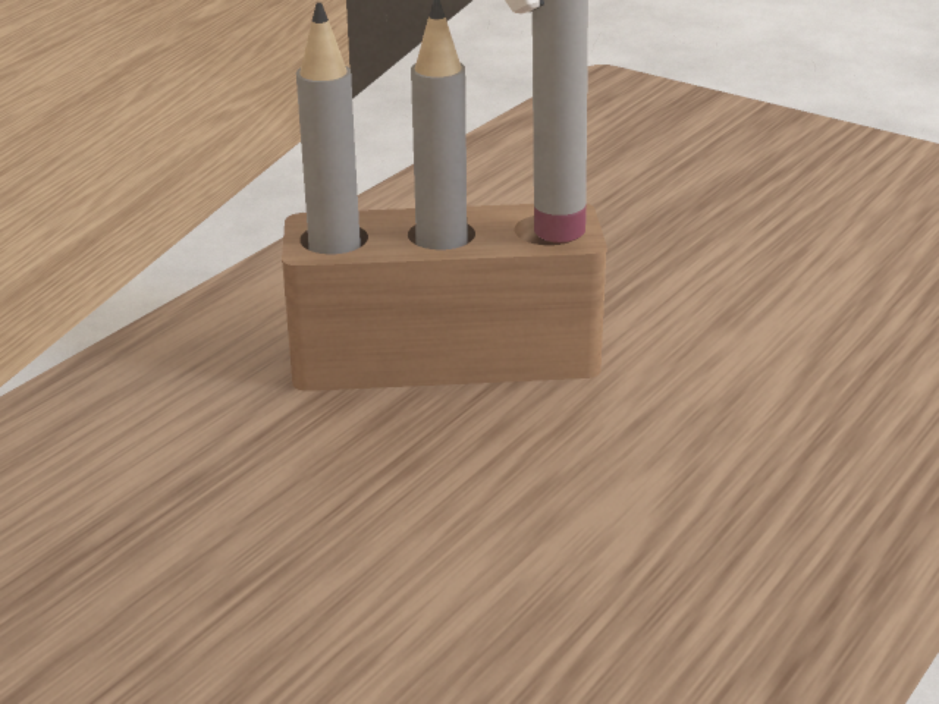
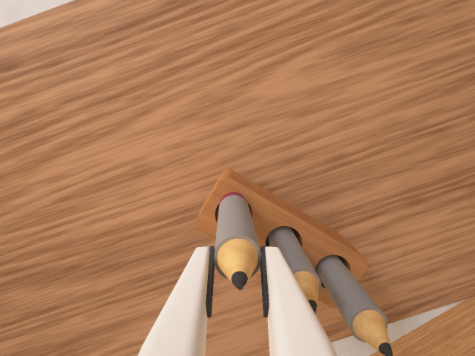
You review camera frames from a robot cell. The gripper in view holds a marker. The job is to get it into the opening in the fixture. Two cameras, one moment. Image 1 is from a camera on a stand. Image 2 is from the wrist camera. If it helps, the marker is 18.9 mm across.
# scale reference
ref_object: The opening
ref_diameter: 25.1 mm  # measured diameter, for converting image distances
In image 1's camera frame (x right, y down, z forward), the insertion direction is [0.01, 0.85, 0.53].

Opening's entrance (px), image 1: (548, 229)
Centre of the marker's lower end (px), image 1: (559, 231)
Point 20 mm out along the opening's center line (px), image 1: (549, 180)
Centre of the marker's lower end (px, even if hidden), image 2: (233, 205)
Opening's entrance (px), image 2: (233, 214)
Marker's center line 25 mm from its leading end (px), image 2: (234, 215)
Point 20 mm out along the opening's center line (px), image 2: (233, 222)
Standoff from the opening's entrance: 2 mm
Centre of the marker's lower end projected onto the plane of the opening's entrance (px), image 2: (233, 205)
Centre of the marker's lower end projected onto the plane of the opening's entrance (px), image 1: (559, 236)
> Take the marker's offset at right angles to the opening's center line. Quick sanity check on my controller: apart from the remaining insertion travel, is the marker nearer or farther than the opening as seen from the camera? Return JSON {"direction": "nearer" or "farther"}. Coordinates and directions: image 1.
{"direction": "nearer"}
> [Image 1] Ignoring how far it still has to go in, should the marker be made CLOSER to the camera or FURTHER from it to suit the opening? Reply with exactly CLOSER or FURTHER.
FURTHER
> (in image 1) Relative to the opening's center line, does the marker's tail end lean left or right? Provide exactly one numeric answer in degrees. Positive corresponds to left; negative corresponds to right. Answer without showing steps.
+1
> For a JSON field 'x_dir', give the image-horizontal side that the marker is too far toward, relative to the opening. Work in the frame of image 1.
right
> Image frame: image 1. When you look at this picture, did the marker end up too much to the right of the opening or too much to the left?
right
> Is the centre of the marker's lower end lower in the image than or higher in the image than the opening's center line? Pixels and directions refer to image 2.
Higher
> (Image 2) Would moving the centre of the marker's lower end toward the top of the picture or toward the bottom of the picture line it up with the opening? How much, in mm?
Down, 7 mm
